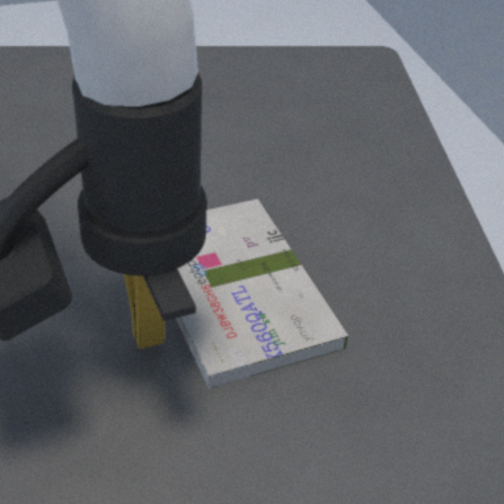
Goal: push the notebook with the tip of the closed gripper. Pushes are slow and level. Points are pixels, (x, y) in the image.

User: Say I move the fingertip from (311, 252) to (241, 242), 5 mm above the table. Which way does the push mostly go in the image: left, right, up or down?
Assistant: left

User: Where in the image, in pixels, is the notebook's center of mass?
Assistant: (235, 283)

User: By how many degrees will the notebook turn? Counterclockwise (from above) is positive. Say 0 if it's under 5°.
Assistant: 22
